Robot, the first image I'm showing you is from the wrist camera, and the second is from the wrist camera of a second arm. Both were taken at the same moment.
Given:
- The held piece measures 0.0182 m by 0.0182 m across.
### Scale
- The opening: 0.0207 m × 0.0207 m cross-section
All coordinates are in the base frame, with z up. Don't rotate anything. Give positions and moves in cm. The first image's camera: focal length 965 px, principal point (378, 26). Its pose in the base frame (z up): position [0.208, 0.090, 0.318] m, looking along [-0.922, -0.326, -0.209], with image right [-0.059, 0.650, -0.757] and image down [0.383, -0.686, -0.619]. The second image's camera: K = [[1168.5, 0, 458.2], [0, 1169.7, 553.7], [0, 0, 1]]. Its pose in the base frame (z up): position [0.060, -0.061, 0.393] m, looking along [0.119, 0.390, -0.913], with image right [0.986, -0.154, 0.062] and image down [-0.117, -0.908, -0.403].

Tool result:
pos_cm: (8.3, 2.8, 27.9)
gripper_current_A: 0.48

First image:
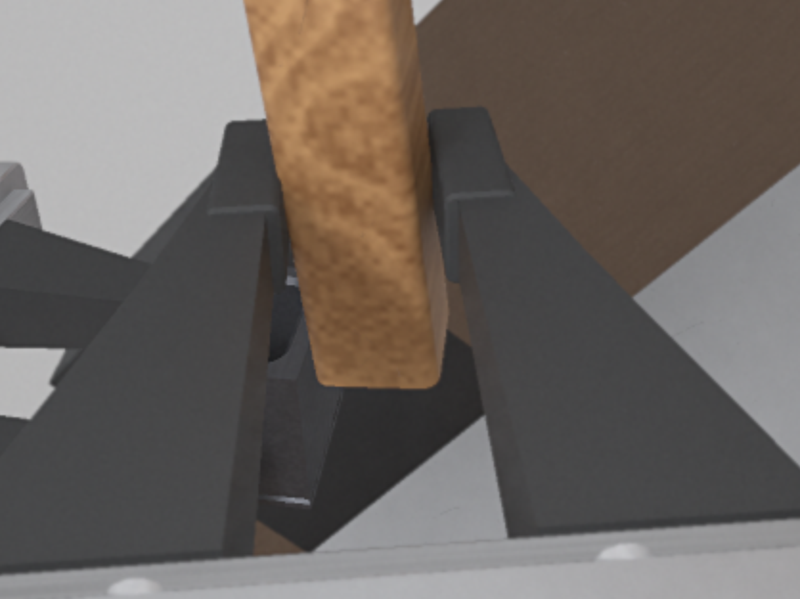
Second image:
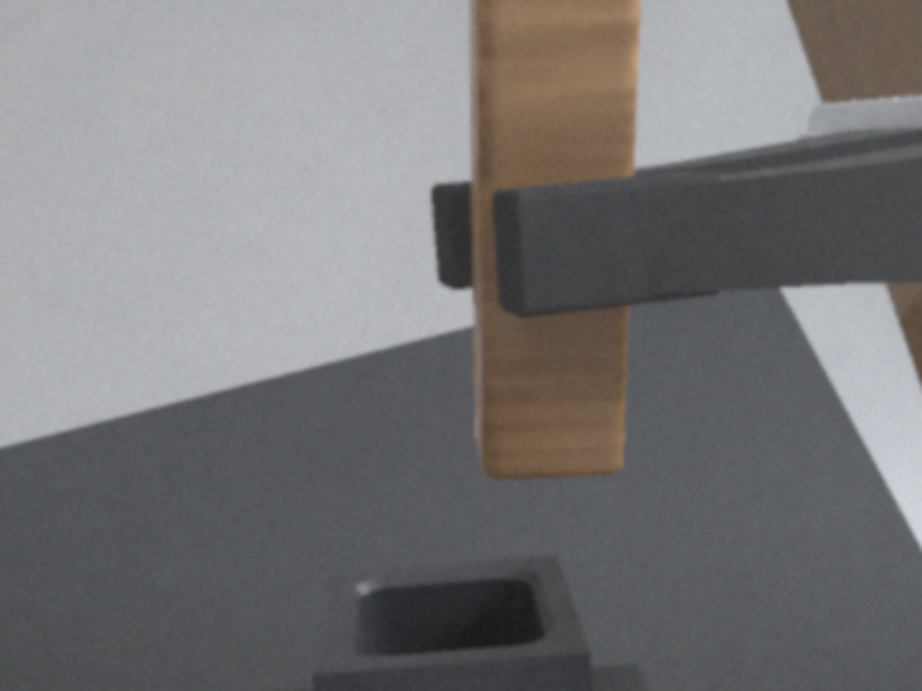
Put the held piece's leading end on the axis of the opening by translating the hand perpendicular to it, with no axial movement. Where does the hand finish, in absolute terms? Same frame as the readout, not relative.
(6.5, 0.9, 29.9)

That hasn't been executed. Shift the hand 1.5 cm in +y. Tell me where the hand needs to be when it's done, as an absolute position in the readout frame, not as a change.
(8.3, 4.3, 27.9)
